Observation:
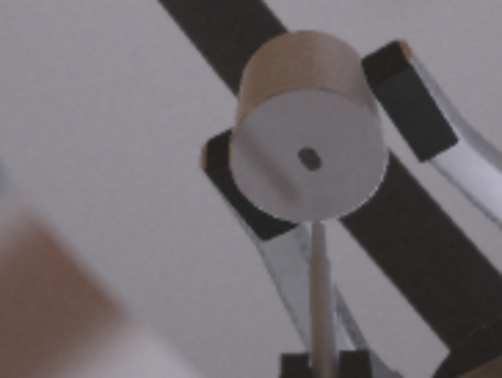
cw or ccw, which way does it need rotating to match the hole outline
ccw

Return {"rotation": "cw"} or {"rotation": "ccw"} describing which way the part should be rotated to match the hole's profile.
{"rotation": "ccw"}

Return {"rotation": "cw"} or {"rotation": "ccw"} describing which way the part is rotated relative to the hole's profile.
{"rotation": "cw"}

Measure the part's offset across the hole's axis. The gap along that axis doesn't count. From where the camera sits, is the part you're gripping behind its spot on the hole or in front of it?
Behind

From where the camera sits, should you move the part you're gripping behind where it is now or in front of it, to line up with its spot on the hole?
In front

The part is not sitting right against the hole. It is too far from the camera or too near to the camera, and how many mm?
Too far from the camera, by 15.4 mm.

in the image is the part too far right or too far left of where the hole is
too far right
